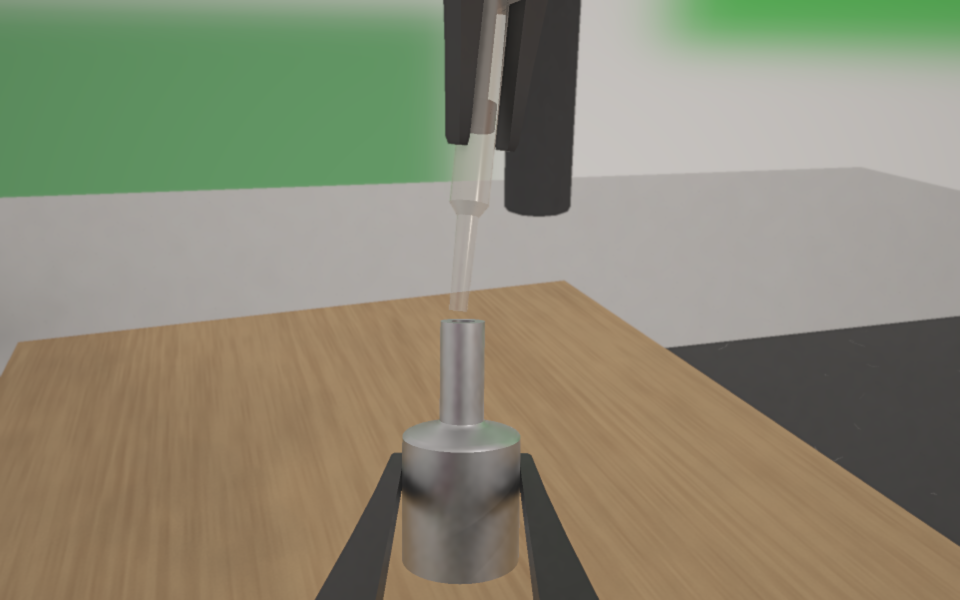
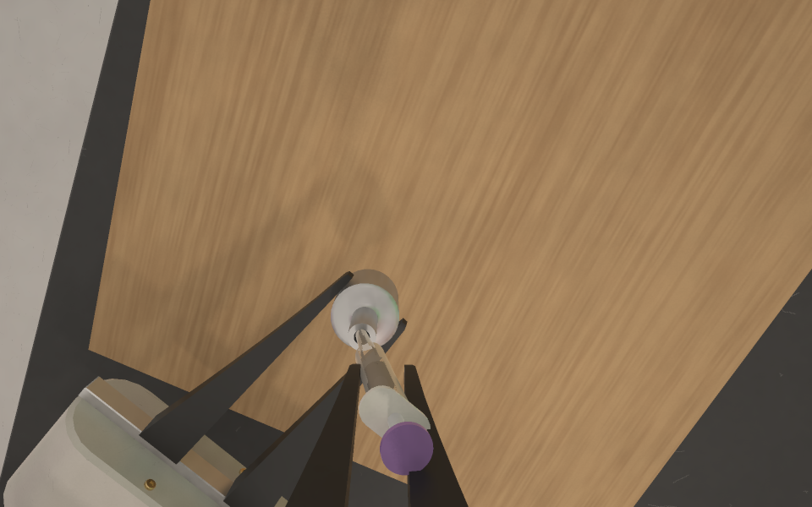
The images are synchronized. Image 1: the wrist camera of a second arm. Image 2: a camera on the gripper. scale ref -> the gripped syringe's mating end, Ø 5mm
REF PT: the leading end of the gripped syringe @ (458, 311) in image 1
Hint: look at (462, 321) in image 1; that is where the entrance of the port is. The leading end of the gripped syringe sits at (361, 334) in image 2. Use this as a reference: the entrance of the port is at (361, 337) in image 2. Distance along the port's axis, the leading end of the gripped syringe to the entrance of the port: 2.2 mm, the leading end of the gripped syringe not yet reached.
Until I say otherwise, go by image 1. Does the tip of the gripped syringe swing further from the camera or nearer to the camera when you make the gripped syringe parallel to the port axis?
Further
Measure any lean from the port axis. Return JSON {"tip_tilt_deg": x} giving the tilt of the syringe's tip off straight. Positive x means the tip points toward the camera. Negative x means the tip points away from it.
{"tip_tilt_deg": 7}
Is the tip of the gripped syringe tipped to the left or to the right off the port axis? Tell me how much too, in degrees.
5° left
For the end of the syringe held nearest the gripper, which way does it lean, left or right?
right
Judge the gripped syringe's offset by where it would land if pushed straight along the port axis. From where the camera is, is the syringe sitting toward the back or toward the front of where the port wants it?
back
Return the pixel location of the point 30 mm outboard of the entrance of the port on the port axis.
(463, 187)
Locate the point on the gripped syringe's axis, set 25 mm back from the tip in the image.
(469, 202)
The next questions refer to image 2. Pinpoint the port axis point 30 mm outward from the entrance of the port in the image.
(357, 367)
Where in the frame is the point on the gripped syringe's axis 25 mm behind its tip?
(369, 356)
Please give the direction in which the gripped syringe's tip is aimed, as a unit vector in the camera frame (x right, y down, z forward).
[-0.18, -0.13, 0.97]
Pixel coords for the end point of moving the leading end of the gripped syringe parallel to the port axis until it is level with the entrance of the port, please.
(361, 333)
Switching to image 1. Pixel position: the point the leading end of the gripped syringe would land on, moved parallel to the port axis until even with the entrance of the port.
(458, 320)
